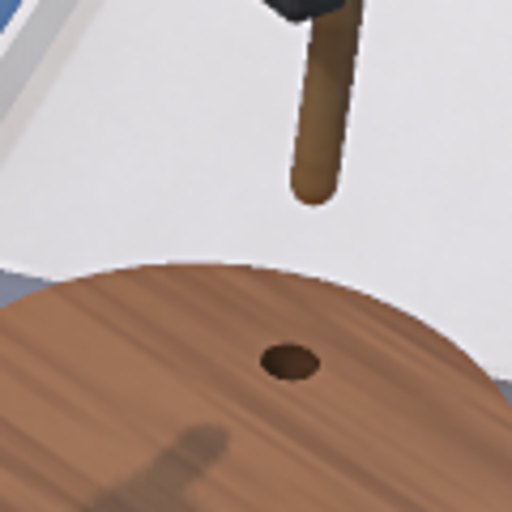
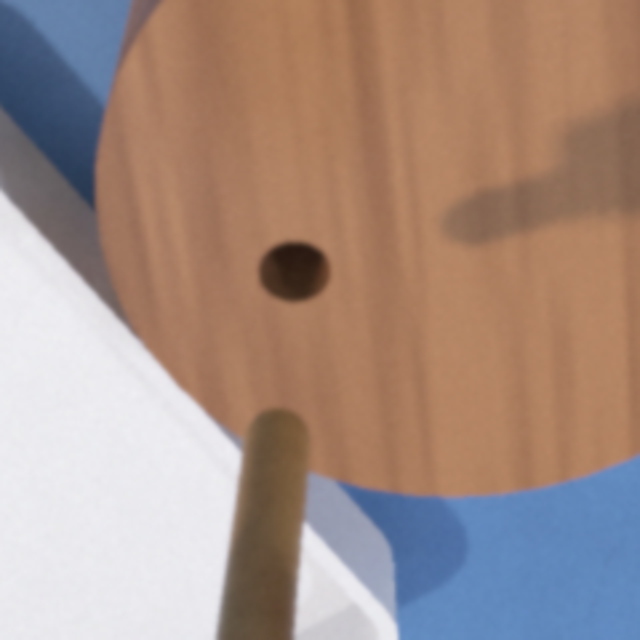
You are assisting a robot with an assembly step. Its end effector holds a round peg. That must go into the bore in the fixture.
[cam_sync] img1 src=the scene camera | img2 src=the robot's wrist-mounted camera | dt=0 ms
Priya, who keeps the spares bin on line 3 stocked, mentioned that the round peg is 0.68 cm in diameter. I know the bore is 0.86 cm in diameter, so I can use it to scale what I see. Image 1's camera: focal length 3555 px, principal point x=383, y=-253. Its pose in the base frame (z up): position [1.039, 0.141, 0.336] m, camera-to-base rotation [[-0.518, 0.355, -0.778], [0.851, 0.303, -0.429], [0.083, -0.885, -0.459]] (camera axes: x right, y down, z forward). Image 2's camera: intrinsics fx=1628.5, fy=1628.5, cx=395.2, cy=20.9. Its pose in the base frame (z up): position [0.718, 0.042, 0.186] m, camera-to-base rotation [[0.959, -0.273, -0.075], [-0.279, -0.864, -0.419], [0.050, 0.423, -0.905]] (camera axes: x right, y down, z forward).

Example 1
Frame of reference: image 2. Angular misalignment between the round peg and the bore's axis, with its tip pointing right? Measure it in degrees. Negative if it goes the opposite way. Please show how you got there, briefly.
Tip at x=279, y=421
20 mm back along its center line: x=263, y=563
If it were straight, that would be at x=276, y=563
The difference has a component of 13.2 px left
At about 11.08 px/mm, that's 13.2 / 11.08 = 1.2 mm
Its rear end leans asin(1.2 / 20) = 3° that way, so its tip points right
Final answer: +3

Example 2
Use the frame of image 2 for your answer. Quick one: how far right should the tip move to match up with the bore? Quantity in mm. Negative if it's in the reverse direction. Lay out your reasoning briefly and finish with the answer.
Tip at x=279, y=421, bore at x=294, y=271
Gap along the axis ≈ 27.0 mm
Pushed straight in, it lands at x=282, y=272
Its miss has a component of 11.7 px left
Scale that way ≈ 8.59 px/mm
Offset = 11.7 / 8.59 = 1.4 mm
Final answer: +1.4
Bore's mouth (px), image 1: x=289, y=362
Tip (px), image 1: x=311, y=202
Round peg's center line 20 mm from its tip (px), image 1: x=328, y=78
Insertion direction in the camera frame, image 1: [-0.08, 0.88, 0.46]
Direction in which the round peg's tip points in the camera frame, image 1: [-0.13, 0.90, 0.42]
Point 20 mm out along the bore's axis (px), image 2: x=293, y=378
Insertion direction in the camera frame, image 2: [-0.05, -0.42, 0.90]
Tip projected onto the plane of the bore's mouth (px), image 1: x=297, y=358

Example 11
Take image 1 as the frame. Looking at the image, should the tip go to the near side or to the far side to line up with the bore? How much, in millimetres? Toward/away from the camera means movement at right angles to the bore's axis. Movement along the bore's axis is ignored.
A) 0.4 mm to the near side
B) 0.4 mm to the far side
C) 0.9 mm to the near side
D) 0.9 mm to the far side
C

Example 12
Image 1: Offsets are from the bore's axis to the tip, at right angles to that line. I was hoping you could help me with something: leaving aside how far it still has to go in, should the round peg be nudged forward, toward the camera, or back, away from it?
forward
